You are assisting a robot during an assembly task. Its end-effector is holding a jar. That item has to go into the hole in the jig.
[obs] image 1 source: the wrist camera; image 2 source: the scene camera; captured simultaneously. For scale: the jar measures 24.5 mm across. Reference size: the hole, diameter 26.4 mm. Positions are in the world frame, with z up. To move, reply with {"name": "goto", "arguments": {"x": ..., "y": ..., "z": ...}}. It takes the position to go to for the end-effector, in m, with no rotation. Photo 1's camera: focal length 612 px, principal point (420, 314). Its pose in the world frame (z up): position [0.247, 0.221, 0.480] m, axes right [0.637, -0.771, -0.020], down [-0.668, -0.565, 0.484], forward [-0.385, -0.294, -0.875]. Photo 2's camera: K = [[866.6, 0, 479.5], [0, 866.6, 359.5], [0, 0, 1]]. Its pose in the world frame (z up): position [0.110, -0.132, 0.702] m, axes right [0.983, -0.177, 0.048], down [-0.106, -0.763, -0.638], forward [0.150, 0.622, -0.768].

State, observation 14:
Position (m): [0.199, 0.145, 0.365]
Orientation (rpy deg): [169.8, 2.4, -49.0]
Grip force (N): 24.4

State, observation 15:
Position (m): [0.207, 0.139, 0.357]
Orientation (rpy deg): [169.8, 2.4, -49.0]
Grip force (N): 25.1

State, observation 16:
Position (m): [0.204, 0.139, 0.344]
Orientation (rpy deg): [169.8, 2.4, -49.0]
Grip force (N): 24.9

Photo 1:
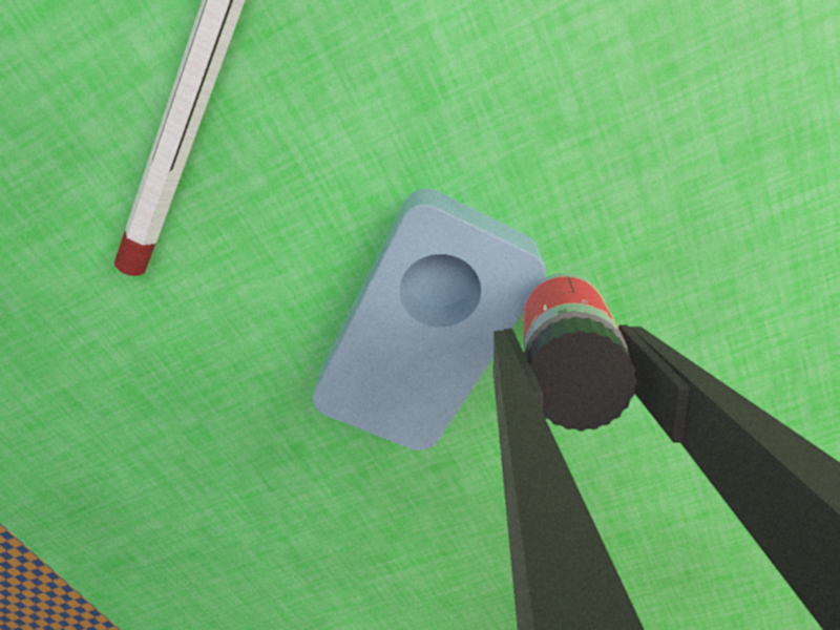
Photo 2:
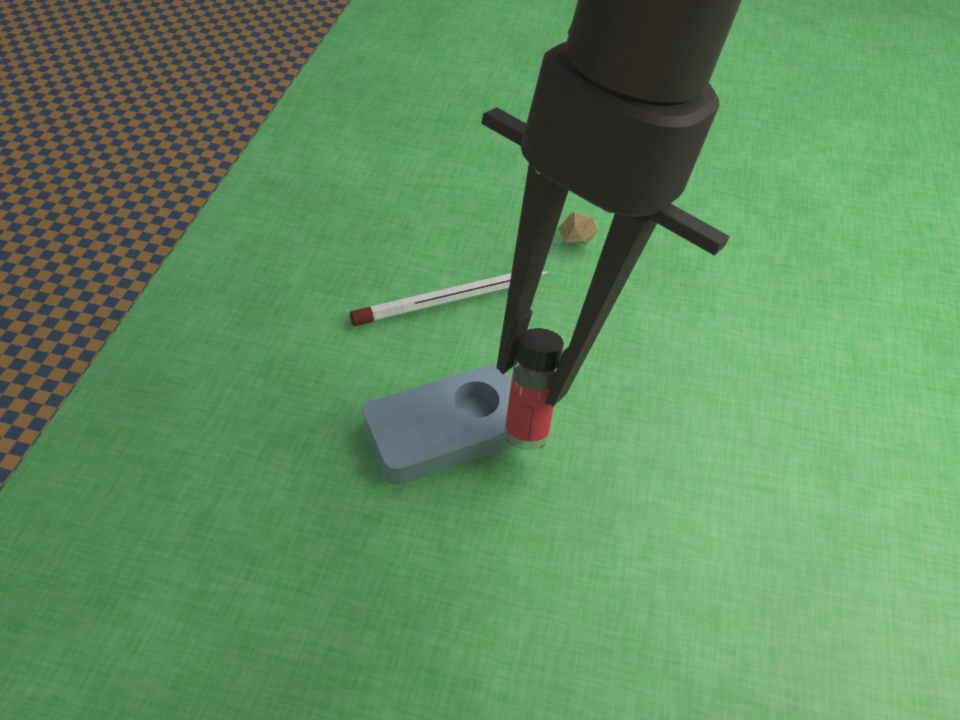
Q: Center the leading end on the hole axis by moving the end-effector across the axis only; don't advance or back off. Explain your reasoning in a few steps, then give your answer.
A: Now at [0.204, 0.139, 0.344]
Move by [-0.022, 0.033, 0.000]
x: 0.204 - 0.022 = 0.182
y: 0.139 + 0.033 = 0.172
z: 0.344 + 0.000 = 0.344
So: {"name": "goto", "arguments": {"x": 0.182, "y": 0.172, "z": 0.344}}
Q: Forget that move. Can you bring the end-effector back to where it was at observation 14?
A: {"name": "goto", "arguments": {"x": 0.199, "y": 0.145, "z": 0.365}}
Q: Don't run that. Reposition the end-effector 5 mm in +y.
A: {"name": "goto", "arguments": {"x": 0.204, "y": 0.144, "z": 0.344}}
